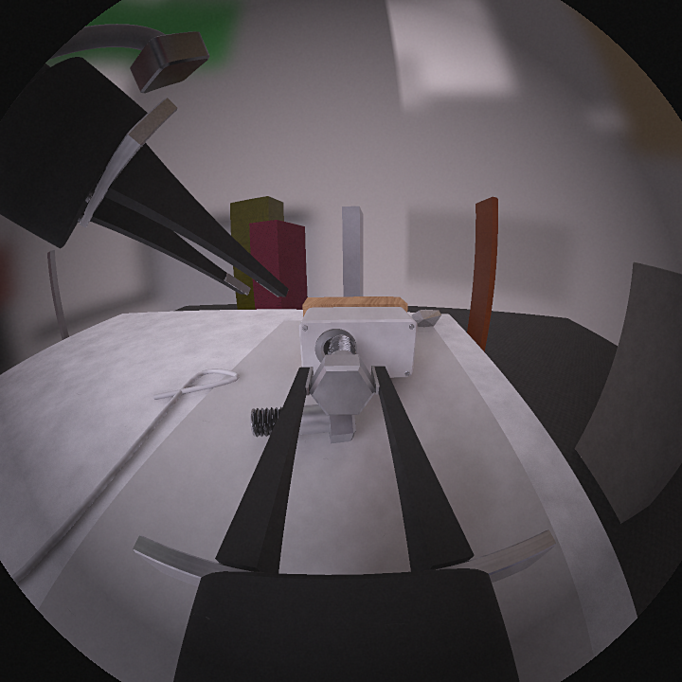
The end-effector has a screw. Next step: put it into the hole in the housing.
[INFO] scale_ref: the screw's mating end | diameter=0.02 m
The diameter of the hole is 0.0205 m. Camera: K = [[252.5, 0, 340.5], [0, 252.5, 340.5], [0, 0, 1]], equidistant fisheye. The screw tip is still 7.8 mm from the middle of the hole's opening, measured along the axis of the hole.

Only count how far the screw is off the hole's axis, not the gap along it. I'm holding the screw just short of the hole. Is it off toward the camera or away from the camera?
It's off toward the camera.
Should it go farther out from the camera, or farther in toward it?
Farther out from the camera, 6 mm.
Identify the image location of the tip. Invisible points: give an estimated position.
[341, 346]
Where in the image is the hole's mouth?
[336, 350]
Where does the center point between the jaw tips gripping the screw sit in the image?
[342, 369]
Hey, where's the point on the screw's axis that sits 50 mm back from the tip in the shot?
[342, 379]
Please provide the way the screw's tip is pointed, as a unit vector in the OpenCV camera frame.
[0.00, -0.36, 0.93]
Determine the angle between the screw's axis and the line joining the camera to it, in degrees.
22°
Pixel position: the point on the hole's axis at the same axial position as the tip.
[335, 354]
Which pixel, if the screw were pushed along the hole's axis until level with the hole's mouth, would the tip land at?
[341, 342]
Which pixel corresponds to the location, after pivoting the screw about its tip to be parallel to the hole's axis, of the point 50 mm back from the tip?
[342, 379]
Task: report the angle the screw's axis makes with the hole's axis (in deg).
0°
